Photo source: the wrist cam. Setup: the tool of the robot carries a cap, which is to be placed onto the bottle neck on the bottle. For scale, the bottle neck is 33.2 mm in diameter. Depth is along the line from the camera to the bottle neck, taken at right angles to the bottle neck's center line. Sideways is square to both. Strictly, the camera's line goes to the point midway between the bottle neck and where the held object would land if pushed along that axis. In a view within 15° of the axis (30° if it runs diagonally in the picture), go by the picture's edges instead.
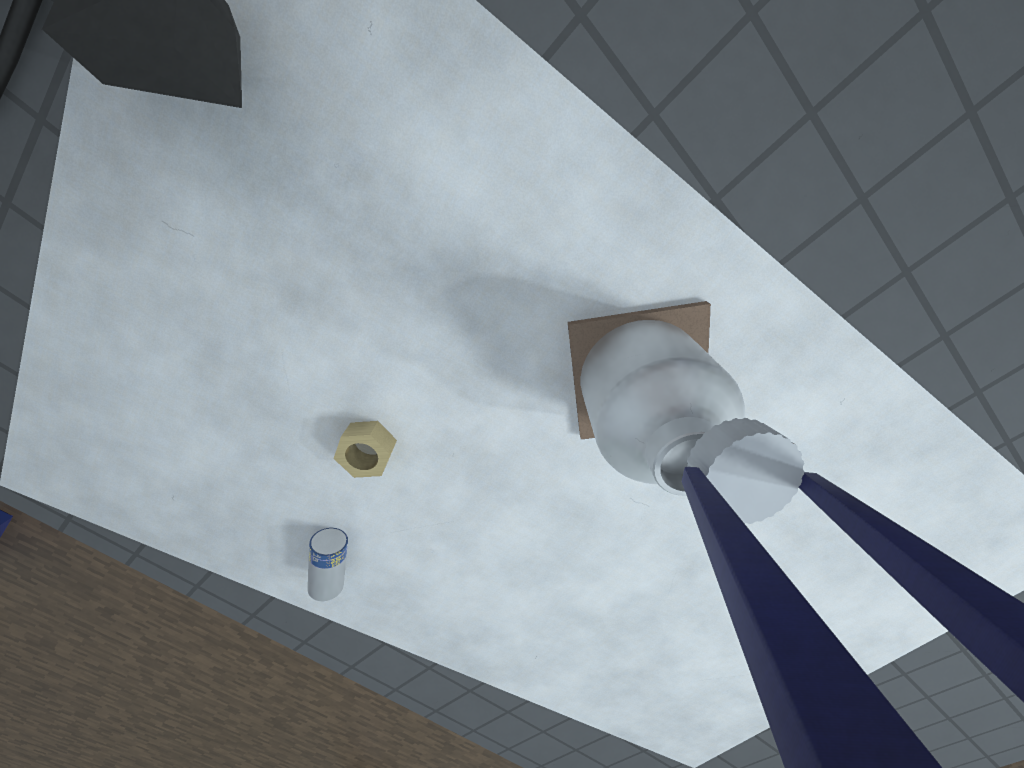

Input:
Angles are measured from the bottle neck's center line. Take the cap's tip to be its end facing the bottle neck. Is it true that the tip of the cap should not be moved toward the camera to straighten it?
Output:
No
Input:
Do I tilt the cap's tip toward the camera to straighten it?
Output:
Yes.
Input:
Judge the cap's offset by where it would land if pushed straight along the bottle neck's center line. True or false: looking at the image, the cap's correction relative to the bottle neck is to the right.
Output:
False
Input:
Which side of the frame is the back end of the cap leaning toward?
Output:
Right
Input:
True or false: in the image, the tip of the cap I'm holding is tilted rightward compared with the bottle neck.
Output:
False
